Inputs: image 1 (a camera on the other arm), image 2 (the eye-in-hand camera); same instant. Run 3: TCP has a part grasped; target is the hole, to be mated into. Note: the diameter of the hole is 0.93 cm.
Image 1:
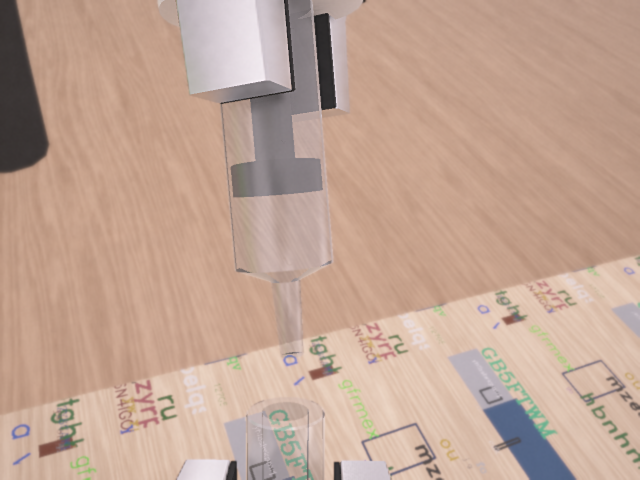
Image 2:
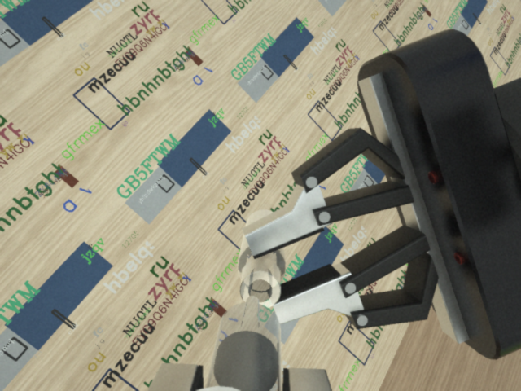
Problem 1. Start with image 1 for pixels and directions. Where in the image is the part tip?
[292, 355]

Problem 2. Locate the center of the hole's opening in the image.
[285, 411]

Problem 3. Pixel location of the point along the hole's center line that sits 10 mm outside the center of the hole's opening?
[285, 362]

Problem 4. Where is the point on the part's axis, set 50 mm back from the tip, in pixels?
[270, 106]

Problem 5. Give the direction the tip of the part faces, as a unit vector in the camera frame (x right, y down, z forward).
[0.08, 1.00, 0.04]

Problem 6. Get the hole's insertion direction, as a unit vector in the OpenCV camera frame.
[0.00, 1.00, 0.09]

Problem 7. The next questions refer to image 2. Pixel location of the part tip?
[252, 301]

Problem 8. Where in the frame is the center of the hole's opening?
[260, 291]

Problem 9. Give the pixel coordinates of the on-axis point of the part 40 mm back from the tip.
[245, 374]

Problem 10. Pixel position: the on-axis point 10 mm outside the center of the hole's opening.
[259, 301]

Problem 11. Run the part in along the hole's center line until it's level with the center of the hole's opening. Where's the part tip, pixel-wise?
[253, 290]

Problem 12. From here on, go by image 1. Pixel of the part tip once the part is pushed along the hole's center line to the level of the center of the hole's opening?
[292, 406]

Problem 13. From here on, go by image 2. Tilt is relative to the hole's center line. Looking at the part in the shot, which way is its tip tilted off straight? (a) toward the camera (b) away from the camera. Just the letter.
a

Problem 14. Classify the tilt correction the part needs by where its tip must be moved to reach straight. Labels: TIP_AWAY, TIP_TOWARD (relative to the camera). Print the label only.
TIP_AWAY

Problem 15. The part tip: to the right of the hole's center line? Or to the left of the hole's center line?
left

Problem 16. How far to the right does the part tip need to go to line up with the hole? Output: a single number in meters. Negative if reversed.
0.003

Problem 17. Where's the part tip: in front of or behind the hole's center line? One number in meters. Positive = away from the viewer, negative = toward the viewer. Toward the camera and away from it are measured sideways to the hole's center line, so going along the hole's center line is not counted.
0.000

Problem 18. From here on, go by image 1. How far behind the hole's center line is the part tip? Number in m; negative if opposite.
0.002
